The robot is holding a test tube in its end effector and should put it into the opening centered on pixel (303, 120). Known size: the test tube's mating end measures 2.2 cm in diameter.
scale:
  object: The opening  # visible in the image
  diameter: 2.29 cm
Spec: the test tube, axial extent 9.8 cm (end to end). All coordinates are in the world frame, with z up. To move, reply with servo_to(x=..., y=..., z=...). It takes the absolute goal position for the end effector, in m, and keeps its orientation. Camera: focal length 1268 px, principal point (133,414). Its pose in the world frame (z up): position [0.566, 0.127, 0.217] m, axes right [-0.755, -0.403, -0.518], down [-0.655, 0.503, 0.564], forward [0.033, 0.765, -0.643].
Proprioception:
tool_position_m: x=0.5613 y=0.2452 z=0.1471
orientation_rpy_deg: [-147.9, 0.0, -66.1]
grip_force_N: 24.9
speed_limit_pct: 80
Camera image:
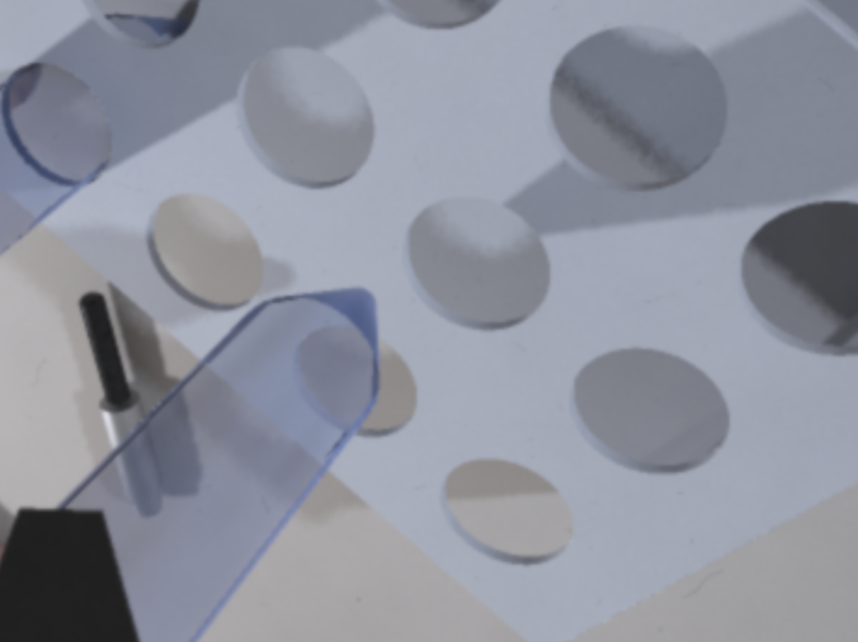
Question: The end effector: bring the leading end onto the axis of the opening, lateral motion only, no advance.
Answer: servo_to(x=0.5859, y=0.2354, z=0.1471)
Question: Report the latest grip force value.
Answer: 24.9 N
